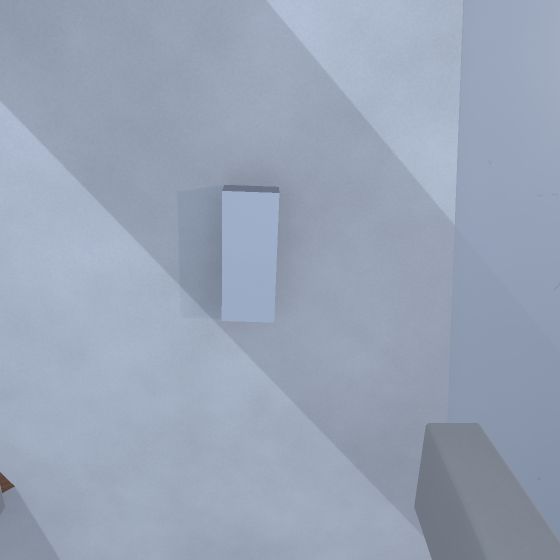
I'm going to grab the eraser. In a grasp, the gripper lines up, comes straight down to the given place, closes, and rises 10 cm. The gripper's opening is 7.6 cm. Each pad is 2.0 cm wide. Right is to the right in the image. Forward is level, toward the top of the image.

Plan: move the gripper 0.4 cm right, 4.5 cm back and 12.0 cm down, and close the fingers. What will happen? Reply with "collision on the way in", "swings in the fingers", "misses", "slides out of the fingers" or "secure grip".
misses

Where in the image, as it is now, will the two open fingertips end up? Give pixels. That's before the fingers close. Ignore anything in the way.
(164, 354) and (343, 355)

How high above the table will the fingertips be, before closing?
0.3 cm
